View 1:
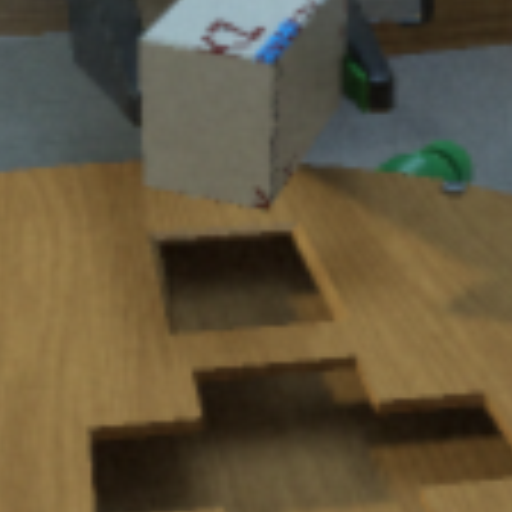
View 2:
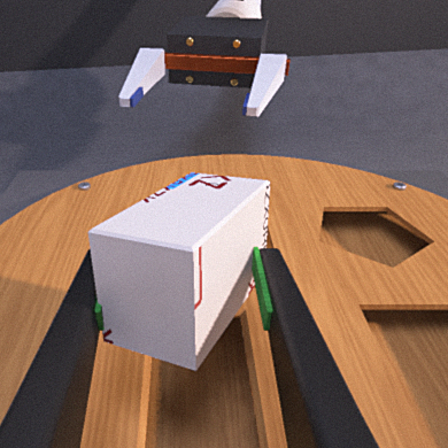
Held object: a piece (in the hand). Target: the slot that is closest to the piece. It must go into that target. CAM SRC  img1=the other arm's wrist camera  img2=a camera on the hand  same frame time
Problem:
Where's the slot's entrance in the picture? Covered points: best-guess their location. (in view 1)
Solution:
(240, 272)
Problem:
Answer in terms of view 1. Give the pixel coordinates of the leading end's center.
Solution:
(248, 145)
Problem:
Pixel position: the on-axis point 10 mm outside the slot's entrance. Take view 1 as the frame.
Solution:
(238, 227)
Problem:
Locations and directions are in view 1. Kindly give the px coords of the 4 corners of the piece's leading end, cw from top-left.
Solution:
(232, 88), (336, 107), (266, 210), (148, 187)
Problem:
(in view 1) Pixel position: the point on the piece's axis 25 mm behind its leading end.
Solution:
(250, 24)
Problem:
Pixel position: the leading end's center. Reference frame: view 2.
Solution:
(193, 305)
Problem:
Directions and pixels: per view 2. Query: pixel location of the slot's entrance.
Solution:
(200, 376)
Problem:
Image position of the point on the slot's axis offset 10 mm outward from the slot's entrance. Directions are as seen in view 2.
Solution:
(200, 355)
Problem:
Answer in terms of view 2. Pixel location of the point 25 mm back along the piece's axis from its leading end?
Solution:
(191, 219)
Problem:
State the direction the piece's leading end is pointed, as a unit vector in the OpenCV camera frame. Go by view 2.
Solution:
[0.03, 0.89, 0.45]
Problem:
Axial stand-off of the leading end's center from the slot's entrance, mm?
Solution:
28 mm
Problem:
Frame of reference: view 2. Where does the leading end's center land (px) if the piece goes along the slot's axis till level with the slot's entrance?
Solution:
(192, 369)
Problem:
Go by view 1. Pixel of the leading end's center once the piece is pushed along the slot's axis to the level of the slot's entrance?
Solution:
(253, 275)
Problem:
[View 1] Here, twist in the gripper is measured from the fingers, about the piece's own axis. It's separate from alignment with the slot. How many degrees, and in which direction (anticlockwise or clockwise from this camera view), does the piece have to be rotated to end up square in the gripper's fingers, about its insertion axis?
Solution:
27°, anticlockwise
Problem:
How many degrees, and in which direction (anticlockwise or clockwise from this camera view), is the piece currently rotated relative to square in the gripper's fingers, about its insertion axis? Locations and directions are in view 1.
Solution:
27°, clockwise
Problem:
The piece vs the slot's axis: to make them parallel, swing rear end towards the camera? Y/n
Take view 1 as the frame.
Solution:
no
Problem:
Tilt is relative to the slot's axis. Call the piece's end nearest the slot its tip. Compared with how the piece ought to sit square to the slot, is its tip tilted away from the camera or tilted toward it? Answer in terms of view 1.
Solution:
Away from the camera
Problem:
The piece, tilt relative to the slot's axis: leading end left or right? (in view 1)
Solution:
left
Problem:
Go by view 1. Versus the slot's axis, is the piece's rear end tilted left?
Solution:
no
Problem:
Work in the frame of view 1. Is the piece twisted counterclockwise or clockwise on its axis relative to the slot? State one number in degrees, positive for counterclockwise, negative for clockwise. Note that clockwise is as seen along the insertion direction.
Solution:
-27
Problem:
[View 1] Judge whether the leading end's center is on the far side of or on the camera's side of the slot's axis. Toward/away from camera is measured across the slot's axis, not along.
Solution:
camera's side
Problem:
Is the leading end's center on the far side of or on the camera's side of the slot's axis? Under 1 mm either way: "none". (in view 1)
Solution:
camera's side
